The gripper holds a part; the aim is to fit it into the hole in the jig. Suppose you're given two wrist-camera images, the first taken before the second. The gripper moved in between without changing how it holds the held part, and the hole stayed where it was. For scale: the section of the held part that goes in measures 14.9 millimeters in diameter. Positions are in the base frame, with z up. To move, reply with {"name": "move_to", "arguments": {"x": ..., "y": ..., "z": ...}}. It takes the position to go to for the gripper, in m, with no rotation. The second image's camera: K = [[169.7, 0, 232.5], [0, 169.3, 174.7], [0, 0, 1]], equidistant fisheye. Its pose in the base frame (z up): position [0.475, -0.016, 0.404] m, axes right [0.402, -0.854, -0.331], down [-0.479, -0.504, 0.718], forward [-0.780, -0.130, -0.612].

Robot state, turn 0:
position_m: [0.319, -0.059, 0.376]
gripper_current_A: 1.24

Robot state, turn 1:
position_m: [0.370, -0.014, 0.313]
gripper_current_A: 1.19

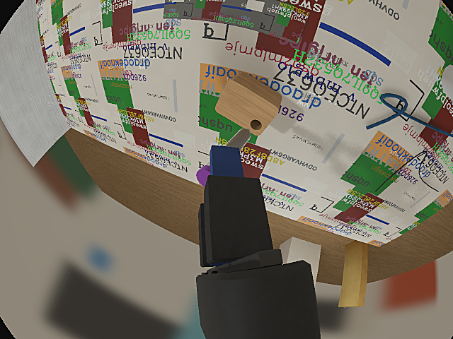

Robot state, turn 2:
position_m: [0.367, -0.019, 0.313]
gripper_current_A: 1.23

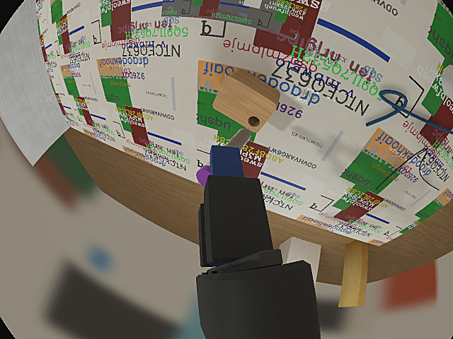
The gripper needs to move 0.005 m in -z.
{"name": "move_to", "arguments": {"x": 0.367, "y": -0.019, "z": 0.308}}

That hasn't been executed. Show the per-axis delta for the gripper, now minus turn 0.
[0.048, 0.040, -0.063]

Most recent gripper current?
1.23 A
